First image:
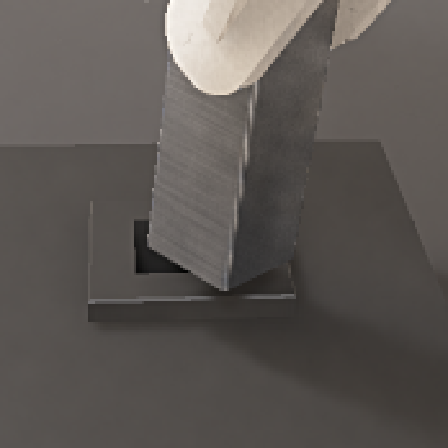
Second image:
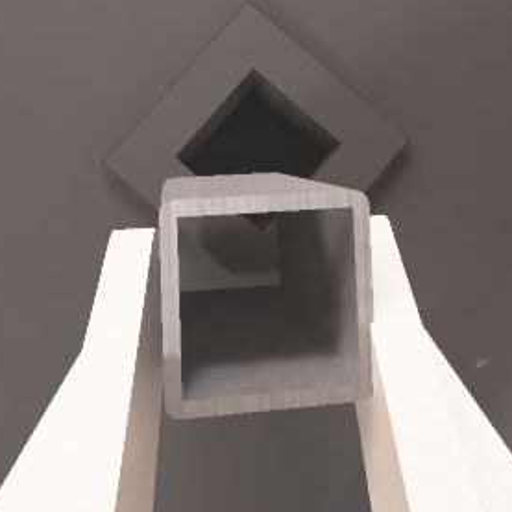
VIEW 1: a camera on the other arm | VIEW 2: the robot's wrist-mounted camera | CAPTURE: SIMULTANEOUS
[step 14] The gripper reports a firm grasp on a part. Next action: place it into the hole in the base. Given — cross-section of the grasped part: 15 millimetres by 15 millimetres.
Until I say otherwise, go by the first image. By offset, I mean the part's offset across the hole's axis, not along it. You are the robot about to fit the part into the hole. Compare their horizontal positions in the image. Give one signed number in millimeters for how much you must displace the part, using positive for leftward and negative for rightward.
+4.8 mm

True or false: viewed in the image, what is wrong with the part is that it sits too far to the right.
True

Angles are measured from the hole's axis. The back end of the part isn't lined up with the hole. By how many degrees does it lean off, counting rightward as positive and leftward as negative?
+6°

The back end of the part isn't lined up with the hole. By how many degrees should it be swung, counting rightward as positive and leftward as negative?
-6°

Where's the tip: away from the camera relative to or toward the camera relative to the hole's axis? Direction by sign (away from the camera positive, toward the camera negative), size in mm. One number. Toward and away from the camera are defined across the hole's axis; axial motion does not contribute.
-10.7

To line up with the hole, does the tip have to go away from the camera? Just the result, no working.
Yes
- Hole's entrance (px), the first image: (187, 244)
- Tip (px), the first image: (220, 250)
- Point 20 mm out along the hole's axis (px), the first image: (187, 121)
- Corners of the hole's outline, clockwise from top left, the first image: (133, 220), (235, 218), (244, 271), (135, 273)
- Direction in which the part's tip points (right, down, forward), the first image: [-0.13, 0.85, 0.51]
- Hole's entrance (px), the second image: (259, 150)
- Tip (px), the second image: (226, 236)
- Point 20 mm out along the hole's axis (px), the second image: (262, 136)
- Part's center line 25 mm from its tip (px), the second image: (242, 260)
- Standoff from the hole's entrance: 5.4 mm
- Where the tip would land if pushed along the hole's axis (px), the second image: (227, 235)
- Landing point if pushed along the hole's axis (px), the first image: (220, 283)
